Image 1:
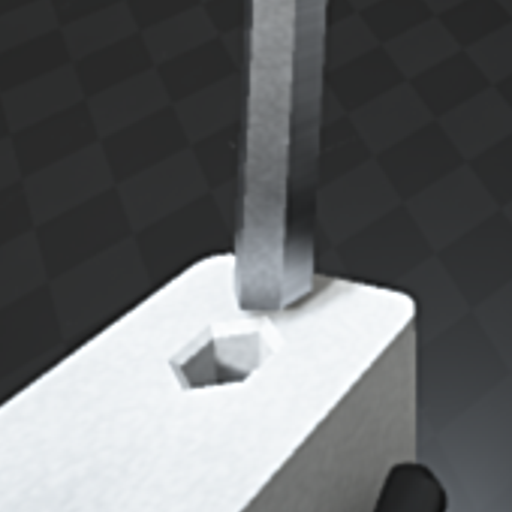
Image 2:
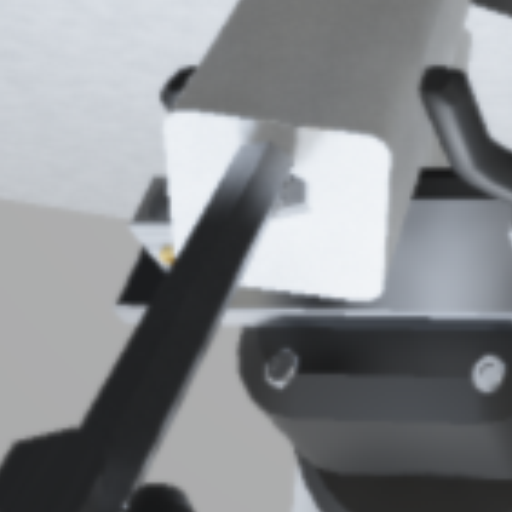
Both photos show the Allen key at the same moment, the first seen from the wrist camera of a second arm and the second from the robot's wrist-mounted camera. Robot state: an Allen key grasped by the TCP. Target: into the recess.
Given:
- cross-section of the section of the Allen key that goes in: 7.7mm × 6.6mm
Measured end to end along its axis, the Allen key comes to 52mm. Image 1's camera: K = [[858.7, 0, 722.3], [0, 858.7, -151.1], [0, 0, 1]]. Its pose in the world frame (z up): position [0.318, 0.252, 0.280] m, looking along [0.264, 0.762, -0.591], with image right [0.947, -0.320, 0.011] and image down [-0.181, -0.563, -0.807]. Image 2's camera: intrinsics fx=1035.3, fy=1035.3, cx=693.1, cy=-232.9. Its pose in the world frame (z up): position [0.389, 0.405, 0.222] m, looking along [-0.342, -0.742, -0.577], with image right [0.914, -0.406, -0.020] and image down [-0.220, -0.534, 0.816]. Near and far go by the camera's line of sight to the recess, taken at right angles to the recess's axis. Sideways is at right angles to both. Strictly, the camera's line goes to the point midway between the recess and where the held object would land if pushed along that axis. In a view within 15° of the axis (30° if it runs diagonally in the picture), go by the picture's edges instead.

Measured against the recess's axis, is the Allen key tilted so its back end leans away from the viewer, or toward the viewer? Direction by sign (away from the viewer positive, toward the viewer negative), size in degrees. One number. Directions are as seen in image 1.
4.4
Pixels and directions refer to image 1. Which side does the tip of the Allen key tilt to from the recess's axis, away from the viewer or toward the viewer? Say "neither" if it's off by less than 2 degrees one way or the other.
toward
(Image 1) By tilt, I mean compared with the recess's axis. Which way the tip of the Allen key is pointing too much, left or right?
It points too much to the left.
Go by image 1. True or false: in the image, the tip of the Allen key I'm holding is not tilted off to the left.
False
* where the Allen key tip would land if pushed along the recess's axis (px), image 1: (272, 304)
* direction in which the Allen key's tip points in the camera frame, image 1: [-0.08, 1.00, 0.06]
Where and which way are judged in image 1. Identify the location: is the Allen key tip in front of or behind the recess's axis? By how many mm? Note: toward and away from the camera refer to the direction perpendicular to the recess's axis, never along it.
behind, 5.3 mm
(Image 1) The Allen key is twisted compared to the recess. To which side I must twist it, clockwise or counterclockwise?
Counterclockwise
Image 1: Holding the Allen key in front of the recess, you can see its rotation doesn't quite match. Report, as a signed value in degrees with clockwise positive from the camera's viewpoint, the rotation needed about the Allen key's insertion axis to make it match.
-8.5 degrees
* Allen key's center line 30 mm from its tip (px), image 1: (285, 9)
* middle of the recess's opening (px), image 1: (227, 351)
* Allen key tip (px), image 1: (272, 294)
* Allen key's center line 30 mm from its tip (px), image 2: (142, 394)
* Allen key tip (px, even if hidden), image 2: (265, 162)
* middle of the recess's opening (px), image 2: (276, 193)
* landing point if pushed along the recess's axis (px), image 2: (269, 154)
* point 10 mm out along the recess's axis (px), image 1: (223, 256)
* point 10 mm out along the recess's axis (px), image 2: (243, 264)
